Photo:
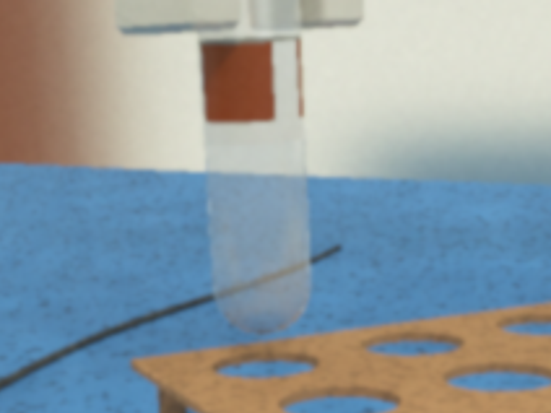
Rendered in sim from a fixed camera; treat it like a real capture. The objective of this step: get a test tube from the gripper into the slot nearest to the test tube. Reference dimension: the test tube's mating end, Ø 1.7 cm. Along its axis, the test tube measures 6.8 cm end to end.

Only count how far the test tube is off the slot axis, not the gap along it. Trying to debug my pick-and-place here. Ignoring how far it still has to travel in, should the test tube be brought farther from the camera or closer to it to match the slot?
Closer
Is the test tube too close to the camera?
No.
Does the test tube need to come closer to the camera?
Yes.
